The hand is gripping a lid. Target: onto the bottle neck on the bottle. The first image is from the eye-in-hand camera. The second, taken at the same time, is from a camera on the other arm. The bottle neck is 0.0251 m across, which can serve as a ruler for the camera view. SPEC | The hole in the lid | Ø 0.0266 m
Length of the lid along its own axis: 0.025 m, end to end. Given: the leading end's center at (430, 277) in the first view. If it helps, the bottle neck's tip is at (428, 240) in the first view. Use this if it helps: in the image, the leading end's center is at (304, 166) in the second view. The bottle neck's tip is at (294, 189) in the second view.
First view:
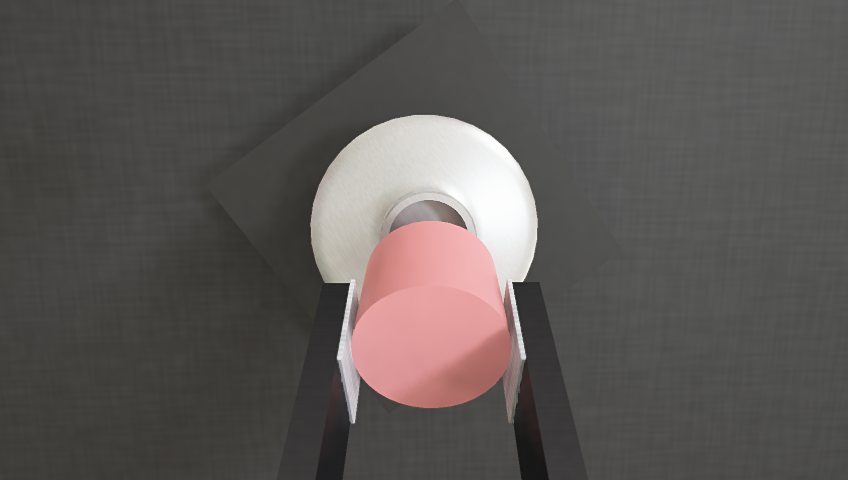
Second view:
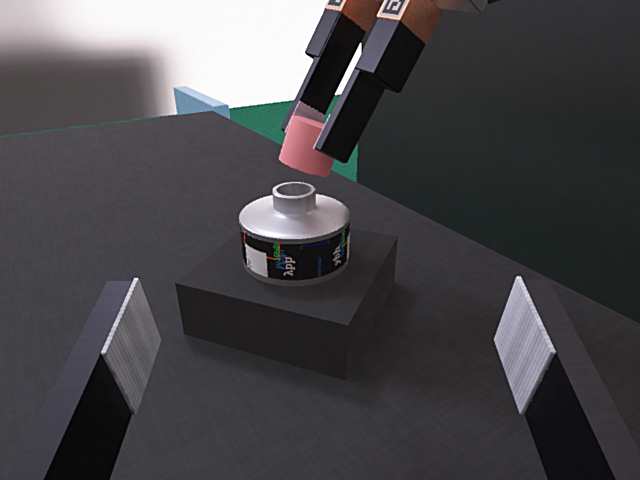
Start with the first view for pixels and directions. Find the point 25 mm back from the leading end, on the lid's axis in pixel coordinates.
(431, 351)
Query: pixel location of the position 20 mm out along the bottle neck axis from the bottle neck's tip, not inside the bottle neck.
(434, 254)
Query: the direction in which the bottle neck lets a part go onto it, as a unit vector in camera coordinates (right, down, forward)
[-0.05, -0.16, 0.99]
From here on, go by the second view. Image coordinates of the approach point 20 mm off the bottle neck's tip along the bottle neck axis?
(292, 155)
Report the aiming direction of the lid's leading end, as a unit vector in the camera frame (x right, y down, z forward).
[-0.32, 0.89, 0.32]
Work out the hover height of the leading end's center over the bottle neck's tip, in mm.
12 mm
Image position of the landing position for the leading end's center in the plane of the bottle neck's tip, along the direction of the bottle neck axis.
(304, 187)
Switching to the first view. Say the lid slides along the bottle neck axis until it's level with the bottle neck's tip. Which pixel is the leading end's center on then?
(427, 266)
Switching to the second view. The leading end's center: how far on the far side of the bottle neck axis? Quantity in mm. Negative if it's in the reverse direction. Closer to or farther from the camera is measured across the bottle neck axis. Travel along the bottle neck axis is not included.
3
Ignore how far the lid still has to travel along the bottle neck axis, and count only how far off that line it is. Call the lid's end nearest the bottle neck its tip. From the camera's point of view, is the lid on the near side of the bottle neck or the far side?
The far side.
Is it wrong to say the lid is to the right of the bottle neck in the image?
No
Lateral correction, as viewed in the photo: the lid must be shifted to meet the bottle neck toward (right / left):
Left
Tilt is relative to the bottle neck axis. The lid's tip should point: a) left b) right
b
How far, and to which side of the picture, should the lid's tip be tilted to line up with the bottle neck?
19° to the right
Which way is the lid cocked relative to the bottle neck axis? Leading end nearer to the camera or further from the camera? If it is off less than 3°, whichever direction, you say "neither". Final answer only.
nearer
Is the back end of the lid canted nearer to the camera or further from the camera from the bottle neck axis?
further
